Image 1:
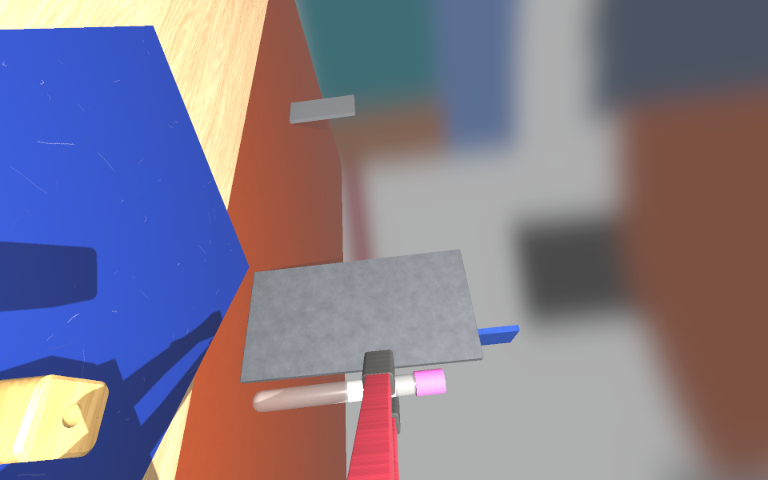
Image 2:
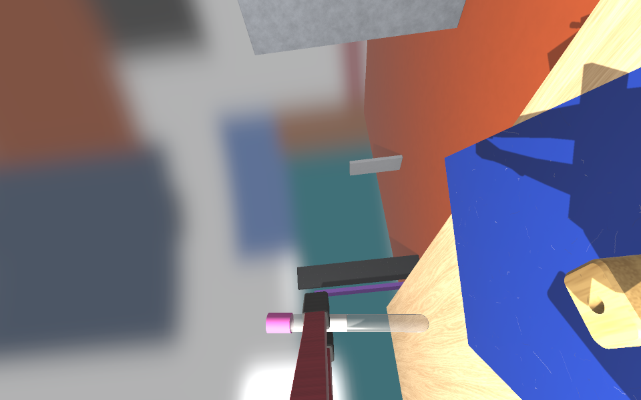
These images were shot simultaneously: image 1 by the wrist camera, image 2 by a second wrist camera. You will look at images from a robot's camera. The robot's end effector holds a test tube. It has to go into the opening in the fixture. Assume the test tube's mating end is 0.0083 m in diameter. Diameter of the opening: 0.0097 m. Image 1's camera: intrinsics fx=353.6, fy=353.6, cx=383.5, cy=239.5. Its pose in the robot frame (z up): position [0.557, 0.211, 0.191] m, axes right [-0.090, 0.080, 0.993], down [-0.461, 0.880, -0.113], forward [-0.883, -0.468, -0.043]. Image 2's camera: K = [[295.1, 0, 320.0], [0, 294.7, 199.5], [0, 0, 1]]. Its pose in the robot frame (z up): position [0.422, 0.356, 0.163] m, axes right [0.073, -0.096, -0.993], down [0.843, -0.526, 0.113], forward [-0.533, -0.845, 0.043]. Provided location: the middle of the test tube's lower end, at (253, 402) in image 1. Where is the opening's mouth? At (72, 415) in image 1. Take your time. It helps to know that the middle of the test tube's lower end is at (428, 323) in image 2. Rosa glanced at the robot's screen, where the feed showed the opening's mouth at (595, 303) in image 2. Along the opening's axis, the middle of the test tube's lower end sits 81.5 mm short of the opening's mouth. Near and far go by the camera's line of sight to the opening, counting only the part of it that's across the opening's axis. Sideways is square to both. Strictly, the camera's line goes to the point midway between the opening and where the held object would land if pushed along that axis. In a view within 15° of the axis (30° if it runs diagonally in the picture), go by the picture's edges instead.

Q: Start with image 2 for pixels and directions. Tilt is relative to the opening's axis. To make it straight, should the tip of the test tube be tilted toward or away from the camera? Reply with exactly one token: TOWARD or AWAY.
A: AWAY

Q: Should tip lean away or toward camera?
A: away

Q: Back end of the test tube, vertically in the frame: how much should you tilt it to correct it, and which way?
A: 5.1°, down

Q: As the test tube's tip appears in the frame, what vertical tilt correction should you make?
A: Tip tilted up

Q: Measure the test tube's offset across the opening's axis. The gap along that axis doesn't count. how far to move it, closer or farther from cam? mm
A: farther, 2 mm

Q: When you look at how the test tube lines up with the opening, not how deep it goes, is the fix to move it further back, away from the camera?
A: Yes
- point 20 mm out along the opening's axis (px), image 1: (116, 411)
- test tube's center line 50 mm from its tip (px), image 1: (372, 388)
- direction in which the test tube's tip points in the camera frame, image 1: [-0.99, 0.09, -0.05]
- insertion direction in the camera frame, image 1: [-0.99, 0.11, 0.04]
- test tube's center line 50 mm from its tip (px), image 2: (327, 322)
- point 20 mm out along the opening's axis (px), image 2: (553, 307)
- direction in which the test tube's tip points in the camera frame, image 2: [0.99, -0.05, -0.12]
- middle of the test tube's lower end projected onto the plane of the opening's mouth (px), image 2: (600, 306)
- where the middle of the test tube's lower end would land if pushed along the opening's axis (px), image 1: (67, 420)

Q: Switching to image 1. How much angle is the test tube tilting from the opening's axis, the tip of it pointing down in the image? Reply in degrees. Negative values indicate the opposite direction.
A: +1.0

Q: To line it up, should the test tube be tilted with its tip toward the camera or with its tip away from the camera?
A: Tilt it 5.5° with its tip away from the camera.
